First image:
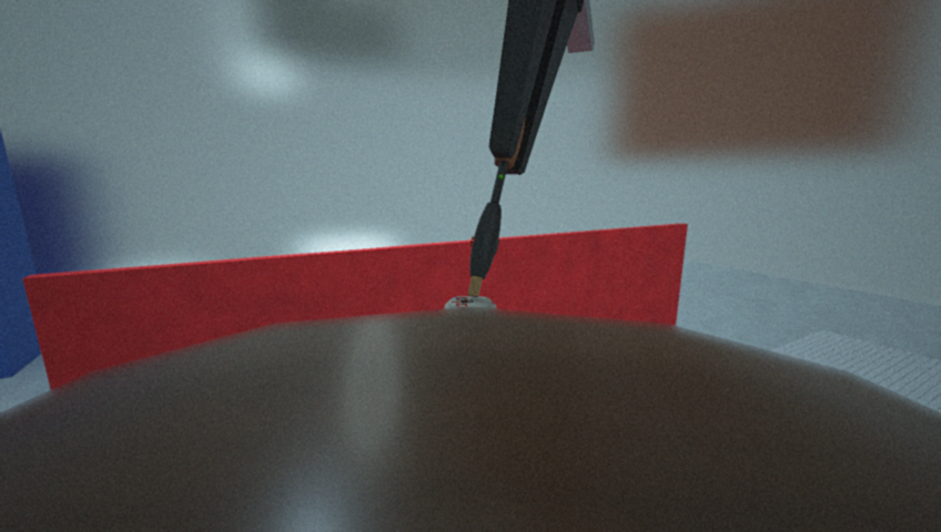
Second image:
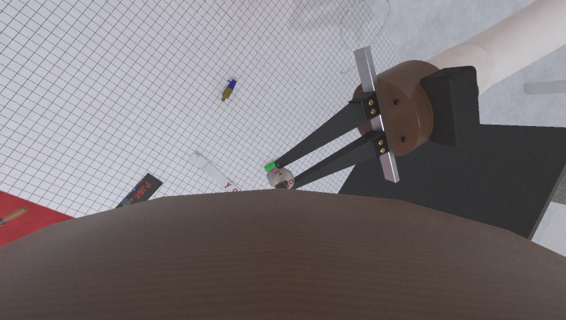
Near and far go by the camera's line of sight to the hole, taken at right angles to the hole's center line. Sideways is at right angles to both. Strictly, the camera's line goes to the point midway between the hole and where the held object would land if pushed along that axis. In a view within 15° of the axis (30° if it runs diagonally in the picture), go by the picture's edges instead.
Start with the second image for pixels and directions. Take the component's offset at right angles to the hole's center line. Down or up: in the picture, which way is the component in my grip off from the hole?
down

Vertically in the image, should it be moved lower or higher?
Higher

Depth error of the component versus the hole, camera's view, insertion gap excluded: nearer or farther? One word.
nearer

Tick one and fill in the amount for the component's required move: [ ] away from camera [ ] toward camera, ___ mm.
Away from camera, 3.4 mm

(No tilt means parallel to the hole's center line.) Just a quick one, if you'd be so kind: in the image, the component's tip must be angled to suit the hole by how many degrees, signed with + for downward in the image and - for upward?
+11.9°

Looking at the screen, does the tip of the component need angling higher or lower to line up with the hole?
Lower

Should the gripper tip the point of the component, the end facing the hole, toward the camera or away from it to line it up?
Toward the camera
